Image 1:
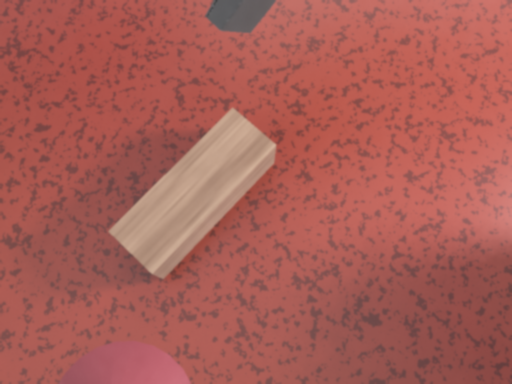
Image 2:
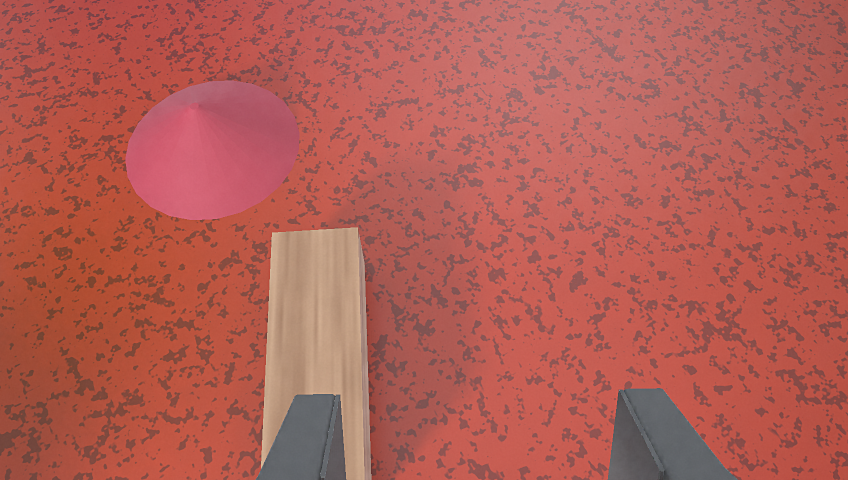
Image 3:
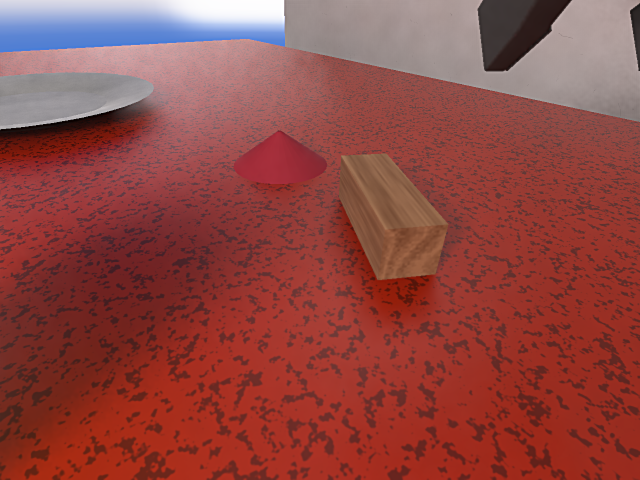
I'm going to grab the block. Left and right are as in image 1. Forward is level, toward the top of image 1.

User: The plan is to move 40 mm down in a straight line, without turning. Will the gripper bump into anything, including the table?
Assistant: No
